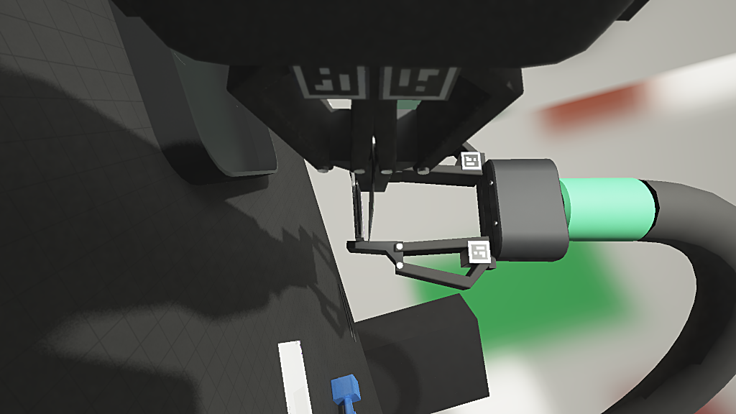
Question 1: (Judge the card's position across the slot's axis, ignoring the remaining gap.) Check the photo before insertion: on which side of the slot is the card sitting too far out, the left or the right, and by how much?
The right, 9.0 mm
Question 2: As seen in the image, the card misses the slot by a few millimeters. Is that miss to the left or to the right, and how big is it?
To the right, 9.0 mm
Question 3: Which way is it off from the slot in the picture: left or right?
Right
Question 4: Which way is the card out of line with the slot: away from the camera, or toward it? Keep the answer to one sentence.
It is out of line toward the camera.
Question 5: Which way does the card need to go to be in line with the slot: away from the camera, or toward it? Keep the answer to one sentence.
It needs to go away from the camera.
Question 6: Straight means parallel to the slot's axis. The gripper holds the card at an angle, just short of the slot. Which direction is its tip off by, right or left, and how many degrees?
Left, 2 degrees
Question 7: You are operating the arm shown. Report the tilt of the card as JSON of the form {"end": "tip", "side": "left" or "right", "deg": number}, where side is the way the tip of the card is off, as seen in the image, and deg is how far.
{"end": "tip", "side": "left", "deg": 2}
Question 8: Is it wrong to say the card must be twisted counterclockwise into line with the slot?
No
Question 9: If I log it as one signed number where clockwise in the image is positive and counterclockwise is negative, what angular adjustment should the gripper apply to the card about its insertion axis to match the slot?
-5°
